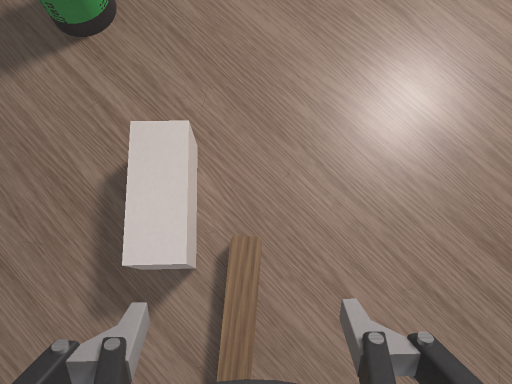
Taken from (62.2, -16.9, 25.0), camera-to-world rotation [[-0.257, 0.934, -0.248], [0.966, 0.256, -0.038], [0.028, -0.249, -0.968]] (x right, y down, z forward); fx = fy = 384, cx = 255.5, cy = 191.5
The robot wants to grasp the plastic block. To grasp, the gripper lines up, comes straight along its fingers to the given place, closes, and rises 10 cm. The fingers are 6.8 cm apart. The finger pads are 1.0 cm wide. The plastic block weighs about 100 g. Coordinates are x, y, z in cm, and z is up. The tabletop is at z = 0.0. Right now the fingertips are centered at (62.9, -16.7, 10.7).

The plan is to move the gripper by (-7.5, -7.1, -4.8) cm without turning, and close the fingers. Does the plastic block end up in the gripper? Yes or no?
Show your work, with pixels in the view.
Open fingertips: (89, 128) and (218, 128)
Their height above the table: 5.9 cm
Way in: clear.
Between the pads: nothing. They close 1.9 cm short of it.
Answer: No

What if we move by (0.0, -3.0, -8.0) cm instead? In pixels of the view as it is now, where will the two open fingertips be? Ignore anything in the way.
(131, 290) and (253, 288)

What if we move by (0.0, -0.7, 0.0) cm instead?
(128, 307) and (320, 303)
